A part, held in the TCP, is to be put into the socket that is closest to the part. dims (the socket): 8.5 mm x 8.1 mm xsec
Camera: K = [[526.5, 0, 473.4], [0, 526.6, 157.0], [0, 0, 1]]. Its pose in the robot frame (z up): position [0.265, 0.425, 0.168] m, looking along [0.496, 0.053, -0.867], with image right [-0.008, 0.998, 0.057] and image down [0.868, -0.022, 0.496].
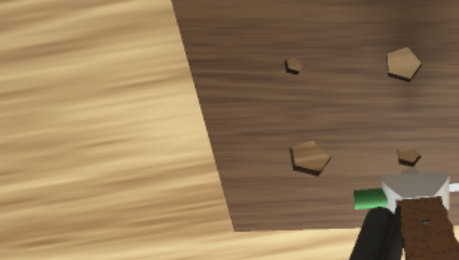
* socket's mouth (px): [408, 156]
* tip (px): [411, 176]
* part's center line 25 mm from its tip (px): [420, 208]
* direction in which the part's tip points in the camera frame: [-0.21, -0.34, 0.92]
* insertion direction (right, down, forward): [-0.06, -0.50, 0.87]
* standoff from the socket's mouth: 11 mm
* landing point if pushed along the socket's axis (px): [412, 159]

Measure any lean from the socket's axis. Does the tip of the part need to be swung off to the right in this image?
Yes.

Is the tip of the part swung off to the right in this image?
No.

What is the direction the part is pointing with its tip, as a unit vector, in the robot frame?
[0.16, -0.15, -0.98]

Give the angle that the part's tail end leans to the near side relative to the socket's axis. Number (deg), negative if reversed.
+10.3

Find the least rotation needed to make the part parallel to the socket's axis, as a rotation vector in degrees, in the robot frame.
[9, 9, 0]

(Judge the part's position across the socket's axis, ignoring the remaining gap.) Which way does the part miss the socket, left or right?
right

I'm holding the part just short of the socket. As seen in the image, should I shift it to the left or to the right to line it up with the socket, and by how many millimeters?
To the left, 2 mm

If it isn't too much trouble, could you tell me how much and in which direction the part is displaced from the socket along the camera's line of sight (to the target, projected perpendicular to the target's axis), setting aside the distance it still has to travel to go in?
1 mm away from the camera
